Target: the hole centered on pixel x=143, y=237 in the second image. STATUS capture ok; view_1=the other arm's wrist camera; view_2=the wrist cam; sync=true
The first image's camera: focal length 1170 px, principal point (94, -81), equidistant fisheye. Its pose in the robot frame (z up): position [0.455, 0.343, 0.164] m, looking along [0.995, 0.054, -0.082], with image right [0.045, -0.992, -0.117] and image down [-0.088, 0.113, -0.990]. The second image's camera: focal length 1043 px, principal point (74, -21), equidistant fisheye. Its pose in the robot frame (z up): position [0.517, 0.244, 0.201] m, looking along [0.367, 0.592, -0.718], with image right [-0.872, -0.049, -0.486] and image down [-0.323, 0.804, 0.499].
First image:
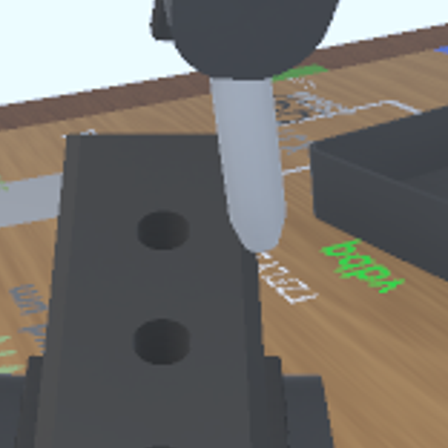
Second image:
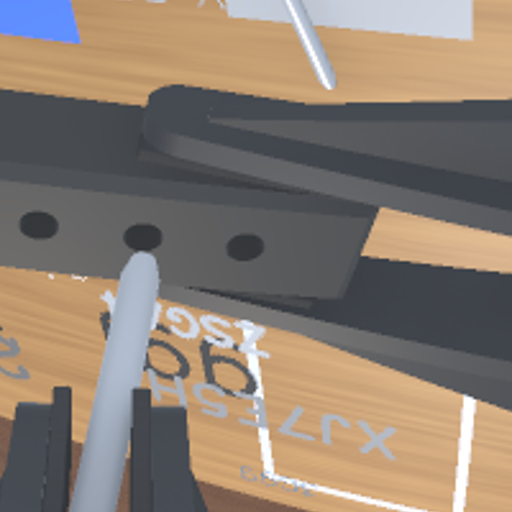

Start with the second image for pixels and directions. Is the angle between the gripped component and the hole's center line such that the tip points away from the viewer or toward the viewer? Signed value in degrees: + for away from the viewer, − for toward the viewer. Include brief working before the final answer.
If it were straight, the gripped component would be seen about 47° from end-on
It's seen about 54° from end-on
Its tail end leans 54 - 47 = 7° away from the viewer, so its tip points toward the viewer
Final answer: -7
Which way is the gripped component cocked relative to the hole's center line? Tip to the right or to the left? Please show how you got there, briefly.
Tip at (143, 259)
30 mm back along its center line: (95, 497)
If it were straight, that would be at (142, 484)
The difference has a component of 47.5 px to the left
At about 10.47 px/mm, that's 47.5 / 10.47 = 4.5 mm
Its tail end leans asin(4.5 / 30) = 9° that way, so its tip points to the right
Final answer: right
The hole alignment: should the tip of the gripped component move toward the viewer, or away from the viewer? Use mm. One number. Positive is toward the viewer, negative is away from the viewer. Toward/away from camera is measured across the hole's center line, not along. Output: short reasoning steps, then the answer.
The second image: tip at (143, 259), hole at (143, 237)
The first image: tip at (261, 241), hole at (162, 341)
Let g be the gap along the axis, d the offset away from the second image's camera, and s the offset to the right in the second image
s ≈ 0.1 mm
In the second image it looks 2.6 mm out along the axis: 0.71 g + 0.7 d = 2.6
In the first image it looks 7.8 mm across the axis (right is positive): -0.99 d + 0.15 s = 7.8
Solving: g = 11.4 mm, d = -7.9 mm
Final answer: -7.9
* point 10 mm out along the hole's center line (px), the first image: (162, 264)
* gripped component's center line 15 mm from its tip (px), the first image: (240, 81)
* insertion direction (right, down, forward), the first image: [0.04, 0.86, 0.51]
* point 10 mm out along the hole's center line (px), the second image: (142, 296)
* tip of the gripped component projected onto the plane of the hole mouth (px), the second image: (143, 192)
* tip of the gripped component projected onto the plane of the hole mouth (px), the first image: (253, 330)
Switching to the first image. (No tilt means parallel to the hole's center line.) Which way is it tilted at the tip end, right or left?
right
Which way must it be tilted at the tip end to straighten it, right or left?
left
